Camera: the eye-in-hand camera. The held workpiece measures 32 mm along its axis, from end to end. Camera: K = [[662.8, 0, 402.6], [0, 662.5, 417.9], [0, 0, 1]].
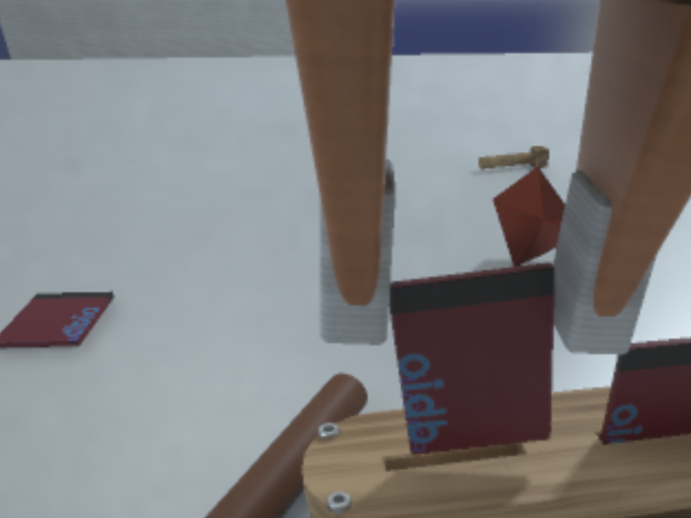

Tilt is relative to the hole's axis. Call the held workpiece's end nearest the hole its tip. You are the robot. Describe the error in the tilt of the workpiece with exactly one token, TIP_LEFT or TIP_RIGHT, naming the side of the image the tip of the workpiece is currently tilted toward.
TIP_RIGHT

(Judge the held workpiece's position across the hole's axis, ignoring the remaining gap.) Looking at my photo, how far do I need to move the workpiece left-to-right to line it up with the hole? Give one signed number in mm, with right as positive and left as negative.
-4.3 mm

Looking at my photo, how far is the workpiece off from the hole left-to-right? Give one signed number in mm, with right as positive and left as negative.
+4.3 mm

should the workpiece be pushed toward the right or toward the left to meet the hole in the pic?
toward the left

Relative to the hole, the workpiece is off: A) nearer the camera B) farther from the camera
A

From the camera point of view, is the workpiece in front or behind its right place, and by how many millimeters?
In front, 1.3 mm

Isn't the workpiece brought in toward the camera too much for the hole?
Yes

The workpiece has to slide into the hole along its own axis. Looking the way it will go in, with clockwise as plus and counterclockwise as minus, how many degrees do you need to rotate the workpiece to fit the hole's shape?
-8°

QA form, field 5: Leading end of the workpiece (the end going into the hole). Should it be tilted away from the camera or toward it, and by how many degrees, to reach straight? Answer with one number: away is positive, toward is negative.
-3°

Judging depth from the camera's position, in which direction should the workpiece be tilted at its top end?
Away from the camera's position
